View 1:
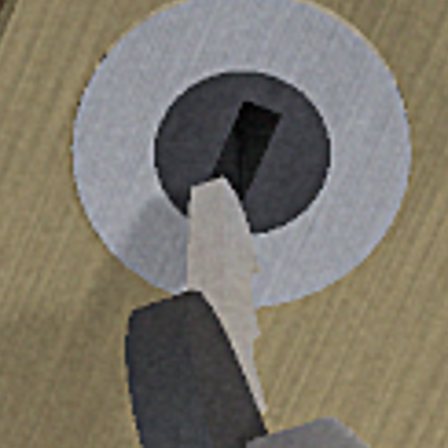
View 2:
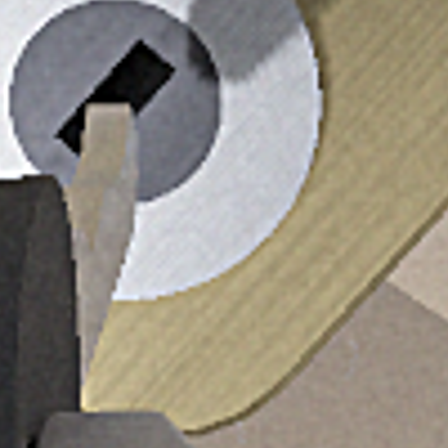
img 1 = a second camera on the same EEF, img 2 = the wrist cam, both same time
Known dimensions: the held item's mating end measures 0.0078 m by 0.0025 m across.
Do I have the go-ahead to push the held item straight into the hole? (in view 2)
Not yet. Twist the held item 42° clockwise, as seen from its tail end. Move the held item 1 mm left. Then slide it straight in.
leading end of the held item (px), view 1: (226,216)
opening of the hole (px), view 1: (242,153)
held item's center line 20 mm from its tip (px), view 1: (226,321)
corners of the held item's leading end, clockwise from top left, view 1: (204,207), (237,196), (248,224), (215,236)
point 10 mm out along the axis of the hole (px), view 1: (240,200)
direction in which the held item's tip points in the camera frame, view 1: [-0.09, -0.25, 0.96]
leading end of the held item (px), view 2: (116,154)
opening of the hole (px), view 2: (115,102)
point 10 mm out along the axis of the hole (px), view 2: (103,141)
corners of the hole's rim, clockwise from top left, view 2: (139,37), (177,70), (91,167), (53,135)
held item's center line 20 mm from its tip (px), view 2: (76,258)
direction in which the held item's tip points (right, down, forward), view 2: [0.05, -0.16, 0.99]
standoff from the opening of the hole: 13 mm
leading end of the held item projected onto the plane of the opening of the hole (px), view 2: (130,104)
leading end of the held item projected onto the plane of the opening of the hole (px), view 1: (229,155)

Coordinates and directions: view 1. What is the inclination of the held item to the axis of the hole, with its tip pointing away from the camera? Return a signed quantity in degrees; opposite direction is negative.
2

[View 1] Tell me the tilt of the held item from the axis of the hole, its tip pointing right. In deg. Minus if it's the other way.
-1
